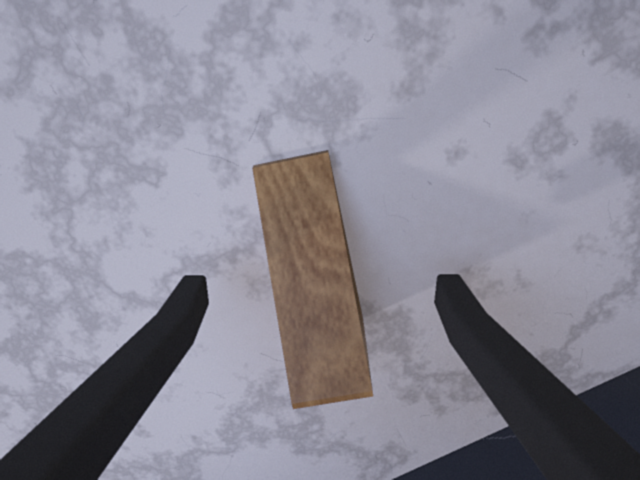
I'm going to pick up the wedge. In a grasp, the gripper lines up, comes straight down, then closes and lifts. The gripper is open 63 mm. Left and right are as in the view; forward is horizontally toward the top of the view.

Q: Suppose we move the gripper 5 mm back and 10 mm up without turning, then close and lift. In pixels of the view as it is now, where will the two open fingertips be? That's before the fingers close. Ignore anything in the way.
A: [199, 326] and [439, 326]

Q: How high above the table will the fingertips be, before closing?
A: 34 mm

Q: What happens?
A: The fingers miss it, and close on air.

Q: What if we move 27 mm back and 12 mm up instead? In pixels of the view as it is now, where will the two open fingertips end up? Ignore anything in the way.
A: [208, 397] and [434, 397]

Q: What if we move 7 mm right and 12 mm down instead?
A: [239, 268] and [449, 267]
